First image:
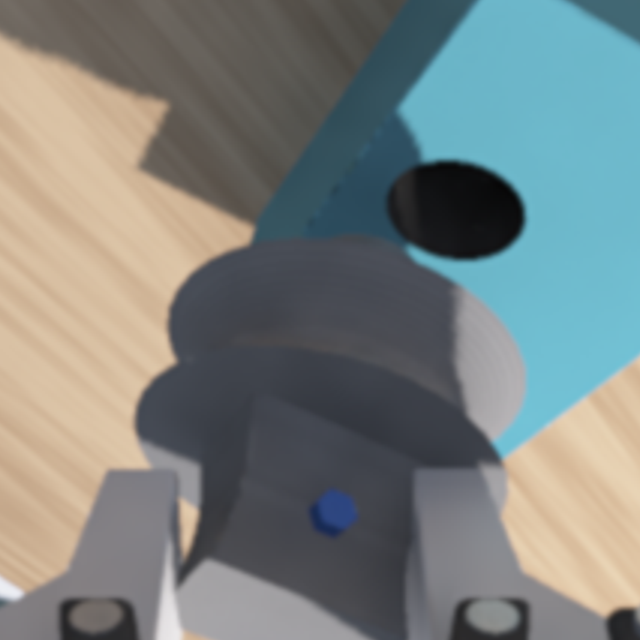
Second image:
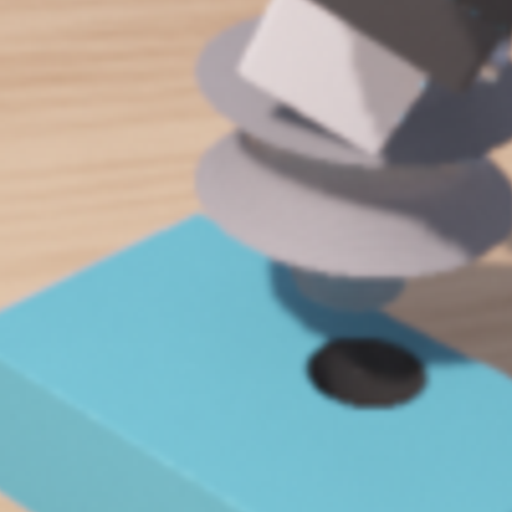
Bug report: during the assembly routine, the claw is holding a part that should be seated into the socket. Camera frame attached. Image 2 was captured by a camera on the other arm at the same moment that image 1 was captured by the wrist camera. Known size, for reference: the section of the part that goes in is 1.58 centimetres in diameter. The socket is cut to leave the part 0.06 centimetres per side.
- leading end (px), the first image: x=365, y=277
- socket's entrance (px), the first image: x=455, y=212
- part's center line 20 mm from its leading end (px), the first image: x=332, y=409
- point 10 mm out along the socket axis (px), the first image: x=441, y=275
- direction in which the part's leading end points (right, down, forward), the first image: [0.22, -0.86, 0.47]
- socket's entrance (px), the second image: x=367, y=372
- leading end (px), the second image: x=349, y=280
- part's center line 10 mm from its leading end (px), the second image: x=355, y=213
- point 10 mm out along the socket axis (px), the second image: x=374, y=308
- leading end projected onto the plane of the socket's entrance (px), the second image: x=344, y=327
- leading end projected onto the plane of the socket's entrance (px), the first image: x=377, y=232

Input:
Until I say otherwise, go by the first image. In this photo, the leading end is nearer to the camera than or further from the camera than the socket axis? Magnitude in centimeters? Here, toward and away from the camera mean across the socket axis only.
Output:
further, 0.63 cm
